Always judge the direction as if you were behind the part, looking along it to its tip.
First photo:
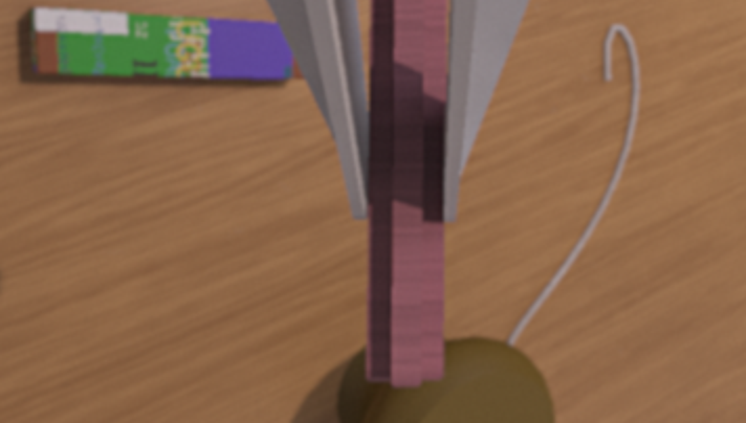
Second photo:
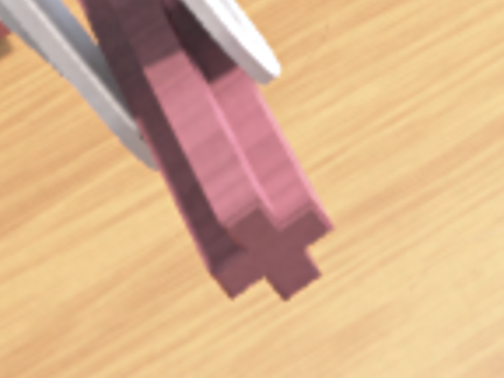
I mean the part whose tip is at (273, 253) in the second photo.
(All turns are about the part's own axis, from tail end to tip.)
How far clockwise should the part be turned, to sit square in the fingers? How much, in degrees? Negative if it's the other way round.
5
